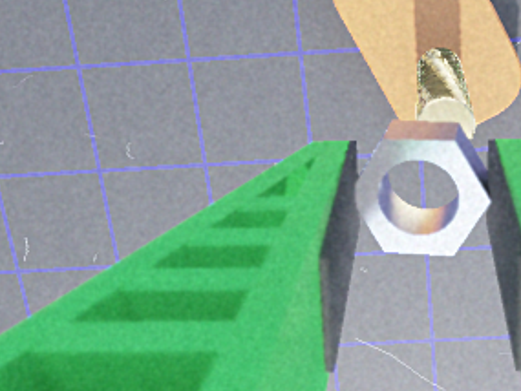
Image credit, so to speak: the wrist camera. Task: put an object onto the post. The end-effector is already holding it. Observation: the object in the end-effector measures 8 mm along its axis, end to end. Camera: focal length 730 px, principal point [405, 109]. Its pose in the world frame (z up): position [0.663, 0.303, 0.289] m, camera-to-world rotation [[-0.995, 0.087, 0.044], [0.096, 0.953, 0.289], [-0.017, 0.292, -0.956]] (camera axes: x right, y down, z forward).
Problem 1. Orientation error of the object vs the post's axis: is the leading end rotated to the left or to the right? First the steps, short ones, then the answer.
Leading end at [425, 174]
10 mm back along its center line: [417, 203]
If it were straight, that would be at [426, 203]
The difference has a component of 9.2 px to the left
At about 7.79 px/mm, that's 9.2 / 7.79 = 1.2 mm
Its tail end leans asin(1.2 / 10) = 7° that way, so its leading end points to the right
Answer: Right
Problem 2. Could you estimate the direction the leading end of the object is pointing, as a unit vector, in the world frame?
[-0.12, 0.01, -0.99]
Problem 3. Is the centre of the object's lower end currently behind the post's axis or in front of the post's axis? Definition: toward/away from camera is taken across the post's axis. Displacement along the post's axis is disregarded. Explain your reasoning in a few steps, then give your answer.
Leading end at [425, 174], post at [445, 126]
Gap along the axis ≈ 18.3 mm
Pushed straight on, it lands at [424, 132]
Its miss has a component of 5.1 px away from the viewer
Scale that way ≈ 5.74 px/mm
Offset = 5.1 / 5.74 = 0.9 mm
Answer: Behind
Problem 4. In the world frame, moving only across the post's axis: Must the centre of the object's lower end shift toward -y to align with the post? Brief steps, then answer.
Move to the right ≈ 3.6 mm, along [-1.00, 0.02, 0.00]
Move away from the viewer ≈ -0.9 mm, along [0.02, 1.00, 0.00]
y: 3.6 × 0.02 + -0.9 × 1.0 = -0.8 mm
Answer: Yes
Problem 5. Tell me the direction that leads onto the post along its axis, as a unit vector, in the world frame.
[0.00, 0.00, -1.00]
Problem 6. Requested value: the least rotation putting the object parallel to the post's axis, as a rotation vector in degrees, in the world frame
[-1, -7, 0]
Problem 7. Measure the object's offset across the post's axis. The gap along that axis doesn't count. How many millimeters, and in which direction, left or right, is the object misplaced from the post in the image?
3.6 mm, left
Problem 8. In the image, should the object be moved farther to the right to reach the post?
Yes
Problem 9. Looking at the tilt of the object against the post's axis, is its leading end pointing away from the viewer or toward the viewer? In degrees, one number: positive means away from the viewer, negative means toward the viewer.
1
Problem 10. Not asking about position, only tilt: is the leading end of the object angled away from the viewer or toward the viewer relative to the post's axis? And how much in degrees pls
Away, 1 degree
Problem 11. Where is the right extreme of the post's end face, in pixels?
[474, 124]
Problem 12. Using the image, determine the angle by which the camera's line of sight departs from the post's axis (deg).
18 degrees
